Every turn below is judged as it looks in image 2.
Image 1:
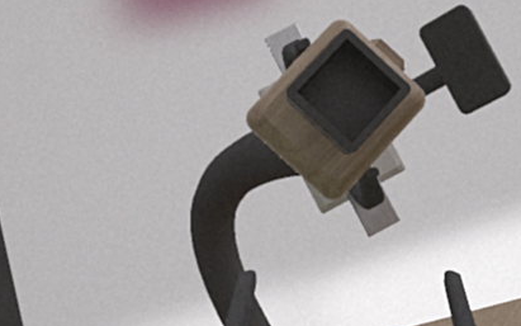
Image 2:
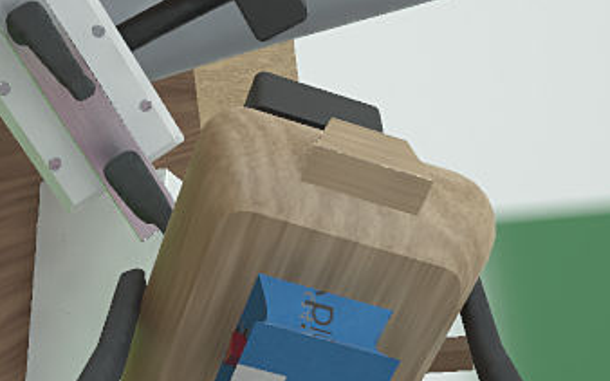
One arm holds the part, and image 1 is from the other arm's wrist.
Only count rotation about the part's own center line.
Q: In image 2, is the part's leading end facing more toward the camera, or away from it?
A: away
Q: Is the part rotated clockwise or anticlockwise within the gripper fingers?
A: clockwise
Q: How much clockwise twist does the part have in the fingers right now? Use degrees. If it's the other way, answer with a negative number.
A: +19
